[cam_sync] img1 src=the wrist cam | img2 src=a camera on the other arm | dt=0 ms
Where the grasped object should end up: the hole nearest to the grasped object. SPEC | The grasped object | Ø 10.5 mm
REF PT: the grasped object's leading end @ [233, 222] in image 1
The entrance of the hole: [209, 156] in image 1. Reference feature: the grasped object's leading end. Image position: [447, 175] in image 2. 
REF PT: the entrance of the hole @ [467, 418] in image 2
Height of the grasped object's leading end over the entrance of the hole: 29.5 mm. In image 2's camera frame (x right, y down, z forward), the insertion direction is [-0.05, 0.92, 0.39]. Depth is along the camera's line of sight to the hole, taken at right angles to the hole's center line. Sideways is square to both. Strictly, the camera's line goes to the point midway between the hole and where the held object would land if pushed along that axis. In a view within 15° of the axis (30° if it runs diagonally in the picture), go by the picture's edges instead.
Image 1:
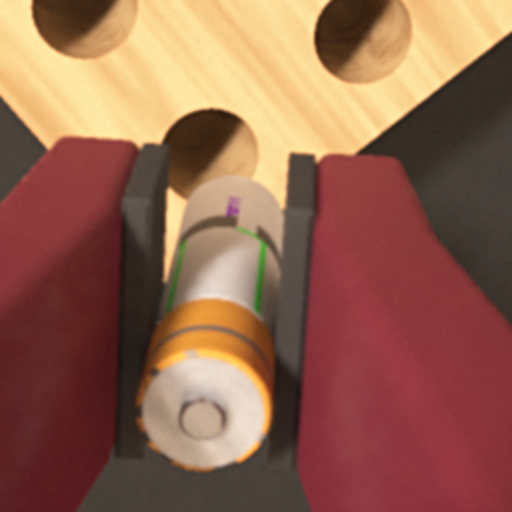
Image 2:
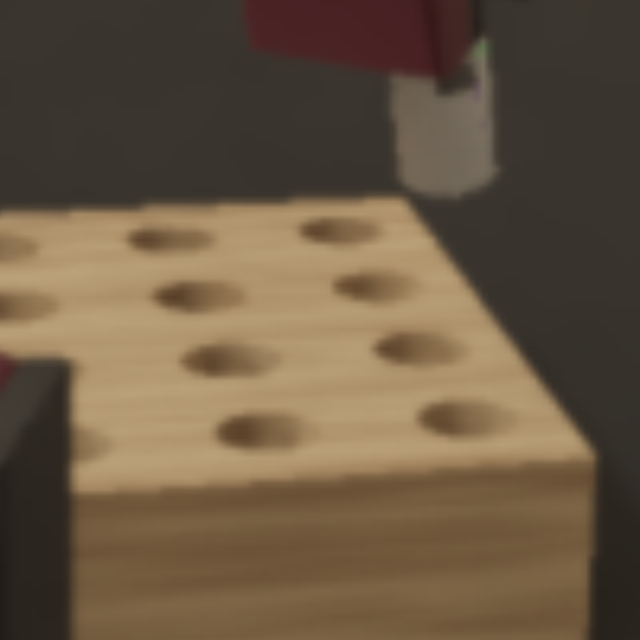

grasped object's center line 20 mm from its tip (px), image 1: [221, 296]
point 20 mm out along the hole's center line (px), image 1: [237, 211]
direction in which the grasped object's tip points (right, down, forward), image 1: [0.01, -0.33, 0.94]
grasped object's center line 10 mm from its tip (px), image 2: [441, 94]
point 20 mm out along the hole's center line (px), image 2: [472, 254]
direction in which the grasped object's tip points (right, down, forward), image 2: [0.04, 0.82, 0.57]
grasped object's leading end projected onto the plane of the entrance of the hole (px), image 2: [441, 421]
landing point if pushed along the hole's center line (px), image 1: [191, 138]
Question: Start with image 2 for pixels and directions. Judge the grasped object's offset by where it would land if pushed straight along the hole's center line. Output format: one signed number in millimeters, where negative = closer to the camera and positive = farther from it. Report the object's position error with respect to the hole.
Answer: -1
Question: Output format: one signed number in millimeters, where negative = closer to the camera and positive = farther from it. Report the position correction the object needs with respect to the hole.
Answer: 1
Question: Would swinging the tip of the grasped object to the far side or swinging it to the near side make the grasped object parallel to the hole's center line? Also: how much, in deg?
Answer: 12 degrees to the near side
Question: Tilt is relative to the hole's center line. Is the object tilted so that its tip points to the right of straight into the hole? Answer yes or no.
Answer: yes
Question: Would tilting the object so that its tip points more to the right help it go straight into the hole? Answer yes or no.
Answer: no
